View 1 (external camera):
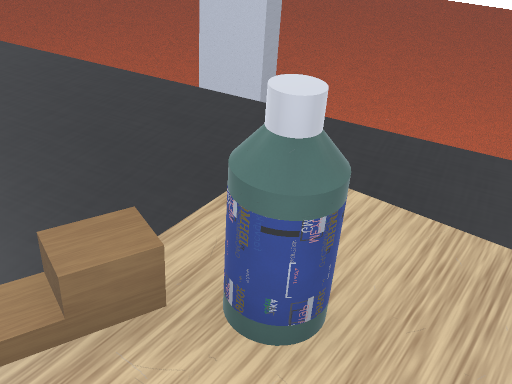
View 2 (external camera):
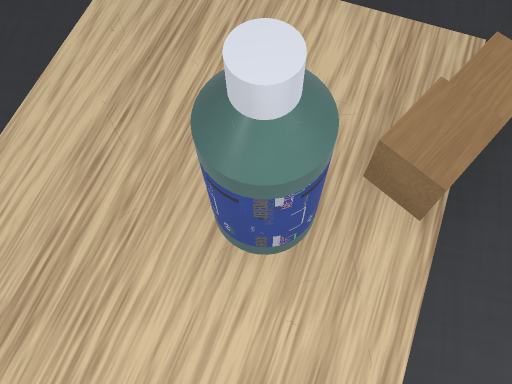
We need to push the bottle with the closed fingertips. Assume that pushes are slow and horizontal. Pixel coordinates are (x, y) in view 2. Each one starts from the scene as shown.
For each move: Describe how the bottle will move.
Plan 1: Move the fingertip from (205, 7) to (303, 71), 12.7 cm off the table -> It starts to tip over.
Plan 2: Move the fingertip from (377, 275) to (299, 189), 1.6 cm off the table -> It slides along, and stays upright.
